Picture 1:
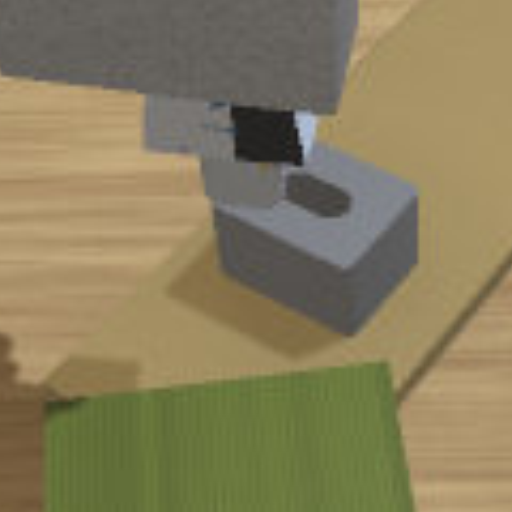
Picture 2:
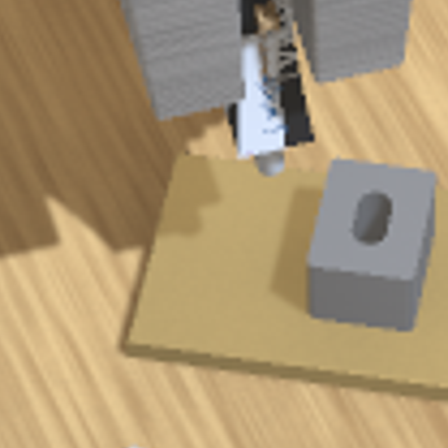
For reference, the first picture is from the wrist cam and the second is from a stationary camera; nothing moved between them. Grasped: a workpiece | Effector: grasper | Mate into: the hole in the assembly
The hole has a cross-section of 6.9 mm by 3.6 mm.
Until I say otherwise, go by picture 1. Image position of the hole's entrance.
[314, 194]
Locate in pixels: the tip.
[244, 194]
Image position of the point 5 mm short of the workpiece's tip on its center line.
[238, 148]
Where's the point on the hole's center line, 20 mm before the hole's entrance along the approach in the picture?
[299, 7]
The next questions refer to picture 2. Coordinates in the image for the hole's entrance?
[372, 218]
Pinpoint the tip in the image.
[266, 154]
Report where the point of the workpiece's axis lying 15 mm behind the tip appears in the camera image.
[259, 58]
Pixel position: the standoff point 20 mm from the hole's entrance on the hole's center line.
[371, 92]
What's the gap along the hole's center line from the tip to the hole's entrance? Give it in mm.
10.1 mm
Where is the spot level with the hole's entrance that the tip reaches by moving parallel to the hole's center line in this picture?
[268, 216]
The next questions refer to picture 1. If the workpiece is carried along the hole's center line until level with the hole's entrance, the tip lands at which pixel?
[255, 282]
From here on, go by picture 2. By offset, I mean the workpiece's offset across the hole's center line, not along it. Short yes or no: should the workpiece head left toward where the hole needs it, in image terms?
No
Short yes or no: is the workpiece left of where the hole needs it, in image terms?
Yes
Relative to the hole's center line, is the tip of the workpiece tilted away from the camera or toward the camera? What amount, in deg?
1 degree away
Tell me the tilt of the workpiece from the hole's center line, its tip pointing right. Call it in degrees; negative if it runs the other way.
1
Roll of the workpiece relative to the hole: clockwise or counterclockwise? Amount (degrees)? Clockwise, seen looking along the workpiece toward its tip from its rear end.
25 degrees counterclockwise
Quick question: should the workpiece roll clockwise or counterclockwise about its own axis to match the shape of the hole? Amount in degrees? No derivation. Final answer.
25 degrees clockwise
